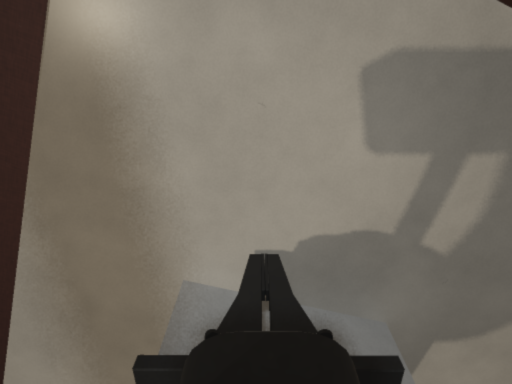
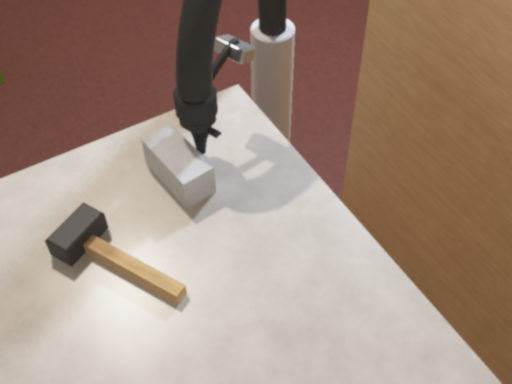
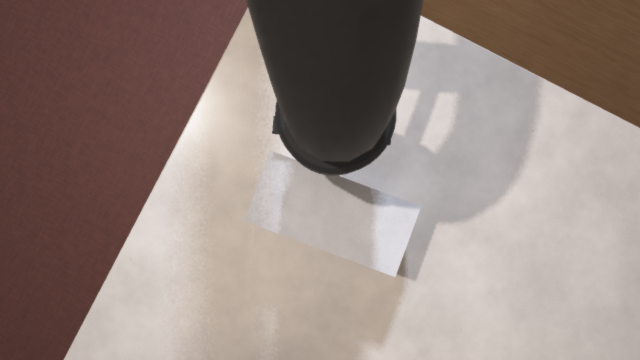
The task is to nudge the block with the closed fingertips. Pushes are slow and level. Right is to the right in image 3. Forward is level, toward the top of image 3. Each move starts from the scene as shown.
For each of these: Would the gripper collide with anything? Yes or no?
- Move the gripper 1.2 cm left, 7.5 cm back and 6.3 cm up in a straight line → Yes
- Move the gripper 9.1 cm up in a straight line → No
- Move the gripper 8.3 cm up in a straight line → No
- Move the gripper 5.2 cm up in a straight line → No
